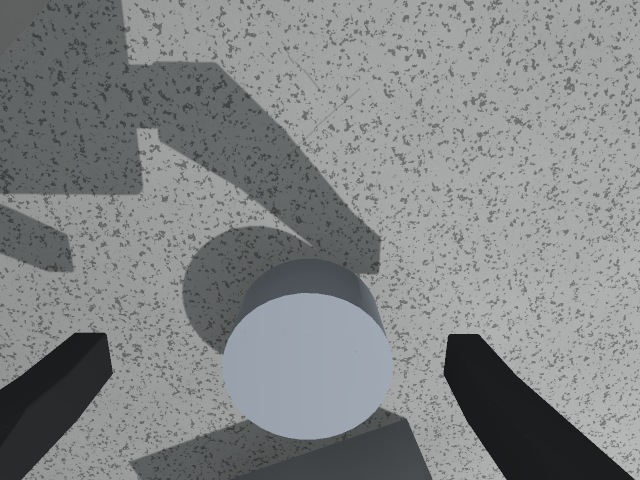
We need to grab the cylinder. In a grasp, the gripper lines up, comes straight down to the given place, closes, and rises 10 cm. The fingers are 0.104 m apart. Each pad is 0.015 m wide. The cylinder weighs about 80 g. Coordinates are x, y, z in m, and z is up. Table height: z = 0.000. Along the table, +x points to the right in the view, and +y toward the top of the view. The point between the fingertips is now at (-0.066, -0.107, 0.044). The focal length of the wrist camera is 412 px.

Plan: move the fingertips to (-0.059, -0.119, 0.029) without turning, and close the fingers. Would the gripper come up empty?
No

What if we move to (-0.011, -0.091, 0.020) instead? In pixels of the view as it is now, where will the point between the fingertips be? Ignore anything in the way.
(438, 277)
